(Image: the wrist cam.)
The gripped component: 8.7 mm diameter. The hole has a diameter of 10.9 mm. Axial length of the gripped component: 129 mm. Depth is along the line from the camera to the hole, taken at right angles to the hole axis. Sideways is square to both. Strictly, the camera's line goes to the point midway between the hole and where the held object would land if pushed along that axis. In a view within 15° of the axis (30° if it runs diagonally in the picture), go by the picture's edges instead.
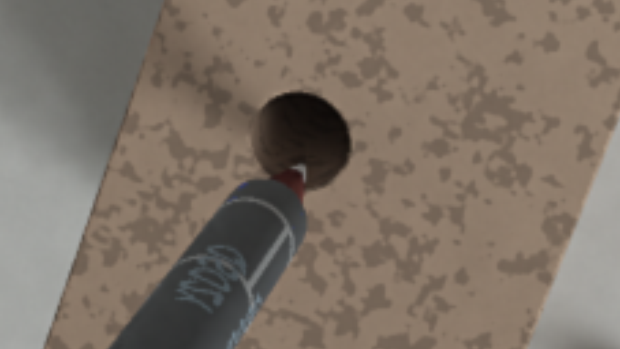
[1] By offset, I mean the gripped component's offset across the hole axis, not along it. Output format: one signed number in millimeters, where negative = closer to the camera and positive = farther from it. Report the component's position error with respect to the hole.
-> 2.5

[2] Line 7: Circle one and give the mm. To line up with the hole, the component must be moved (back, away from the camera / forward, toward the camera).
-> Forward, toward the camera, 2.5 mm

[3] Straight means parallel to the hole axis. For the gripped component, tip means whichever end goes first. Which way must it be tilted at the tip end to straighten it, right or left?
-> left

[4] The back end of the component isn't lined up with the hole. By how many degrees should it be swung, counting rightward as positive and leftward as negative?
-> +2°

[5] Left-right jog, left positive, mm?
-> 1.7 mm

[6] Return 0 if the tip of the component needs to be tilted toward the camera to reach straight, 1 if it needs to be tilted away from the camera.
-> 0

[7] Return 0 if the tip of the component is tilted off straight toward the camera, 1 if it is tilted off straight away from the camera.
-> 1

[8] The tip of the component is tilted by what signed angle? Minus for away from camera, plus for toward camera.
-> -2°
